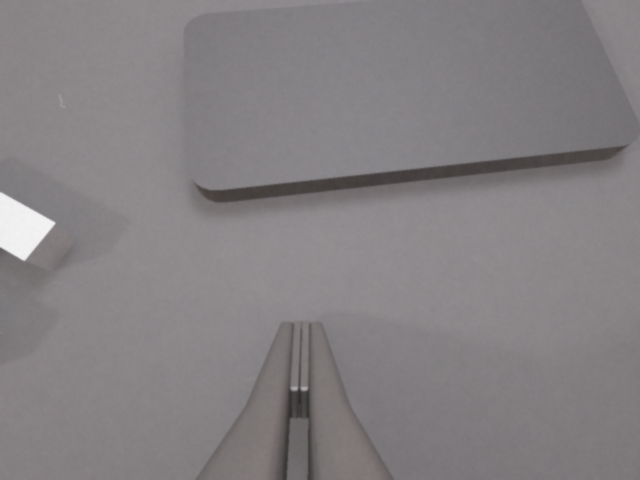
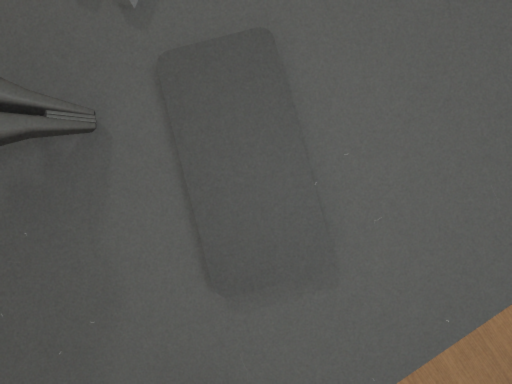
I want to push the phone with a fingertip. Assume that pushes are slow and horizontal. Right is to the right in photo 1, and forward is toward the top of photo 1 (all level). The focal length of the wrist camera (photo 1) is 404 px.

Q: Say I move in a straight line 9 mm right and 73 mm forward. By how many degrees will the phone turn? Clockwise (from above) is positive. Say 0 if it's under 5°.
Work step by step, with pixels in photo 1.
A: The push goes from (301, 334) to (328, 128).
In photo 1, it goes mostly up.
The center of mass is at (402, 85).
The push's line passes left of the center of mass.
Pushing up, left of the center of mass, turns it clockwise.
Answer: 12
